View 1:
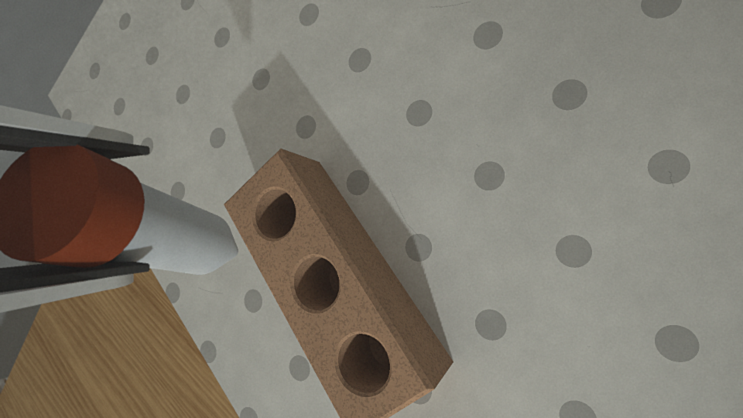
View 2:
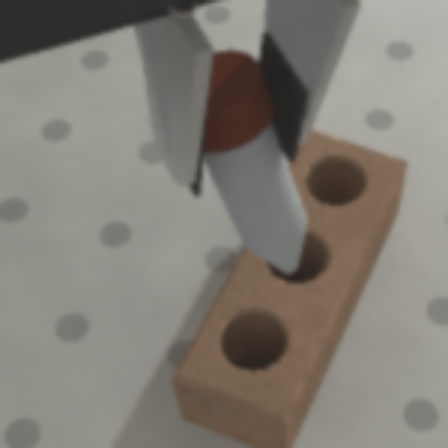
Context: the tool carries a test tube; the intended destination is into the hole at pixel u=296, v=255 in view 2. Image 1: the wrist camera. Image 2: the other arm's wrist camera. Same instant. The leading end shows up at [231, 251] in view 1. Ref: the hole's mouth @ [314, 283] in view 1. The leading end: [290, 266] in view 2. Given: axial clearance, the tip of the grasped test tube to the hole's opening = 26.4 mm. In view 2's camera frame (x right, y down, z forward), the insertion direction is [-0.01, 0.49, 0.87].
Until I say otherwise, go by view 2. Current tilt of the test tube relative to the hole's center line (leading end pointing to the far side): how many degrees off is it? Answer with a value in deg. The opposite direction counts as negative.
-7
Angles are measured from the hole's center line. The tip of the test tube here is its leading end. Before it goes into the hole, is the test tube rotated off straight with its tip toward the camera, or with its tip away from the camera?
It's rotated with its tip toward the camera.
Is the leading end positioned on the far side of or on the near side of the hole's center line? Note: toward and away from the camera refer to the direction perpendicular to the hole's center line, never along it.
Near side
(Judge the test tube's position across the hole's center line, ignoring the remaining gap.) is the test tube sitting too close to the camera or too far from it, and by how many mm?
too close to the camera, 21.9 mm
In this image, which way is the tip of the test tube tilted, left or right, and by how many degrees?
Right, 16 degrees
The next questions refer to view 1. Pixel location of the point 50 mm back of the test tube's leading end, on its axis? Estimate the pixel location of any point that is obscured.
[119, 219]
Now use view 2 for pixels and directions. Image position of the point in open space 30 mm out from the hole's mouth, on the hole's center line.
[297, 199]
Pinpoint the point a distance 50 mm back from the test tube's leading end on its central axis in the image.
[236, 139]
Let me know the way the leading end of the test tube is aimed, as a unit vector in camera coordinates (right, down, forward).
[0.26, 0.57, 0.78]
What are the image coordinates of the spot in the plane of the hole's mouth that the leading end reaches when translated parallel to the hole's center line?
[289, 311]
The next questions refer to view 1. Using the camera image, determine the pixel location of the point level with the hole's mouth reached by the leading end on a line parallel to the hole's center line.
[278, 249]
